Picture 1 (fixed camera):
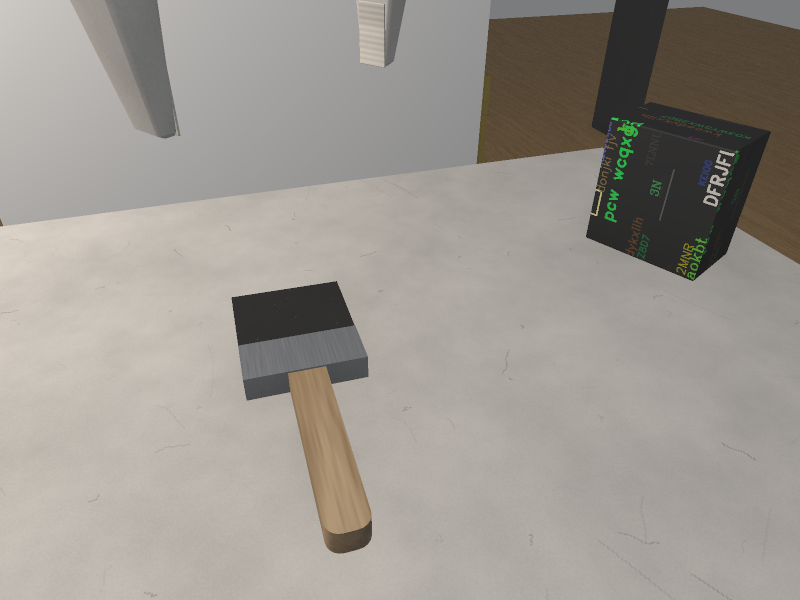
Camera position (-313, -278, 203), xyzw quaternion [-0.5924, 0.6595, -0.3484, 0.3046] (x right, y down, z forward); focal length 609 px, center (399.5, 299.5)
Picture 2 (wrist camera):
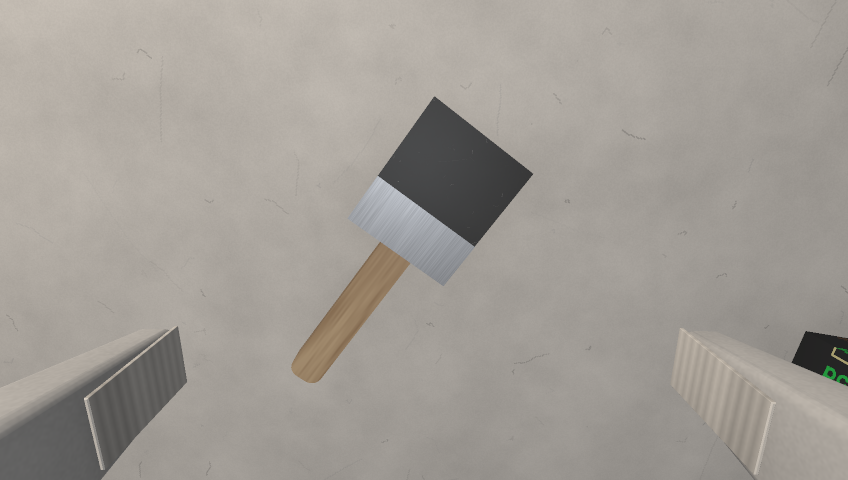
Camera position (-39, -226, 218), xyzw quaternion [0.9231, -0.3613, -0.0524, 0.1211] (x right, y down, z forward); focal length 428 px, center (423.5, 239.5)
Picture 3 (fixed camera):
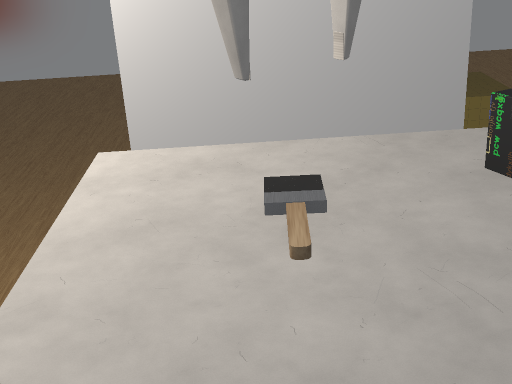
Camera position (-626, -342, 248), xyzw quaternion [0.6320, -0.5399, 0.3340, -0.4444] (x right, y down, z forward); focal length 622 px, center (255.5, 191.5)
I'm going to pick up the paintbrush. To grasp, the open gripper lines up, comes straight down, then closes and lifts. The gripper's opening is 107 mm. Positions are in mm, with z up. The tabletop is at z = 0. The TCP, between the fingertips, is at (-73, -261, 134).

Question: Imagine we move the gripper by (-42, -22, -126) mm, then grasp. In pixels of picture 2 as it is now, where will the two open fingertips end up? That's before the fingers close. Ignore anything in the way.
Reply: (296, 306) and (498, 306)

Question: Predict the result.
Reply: It's held firmly, and lifts cleanly.
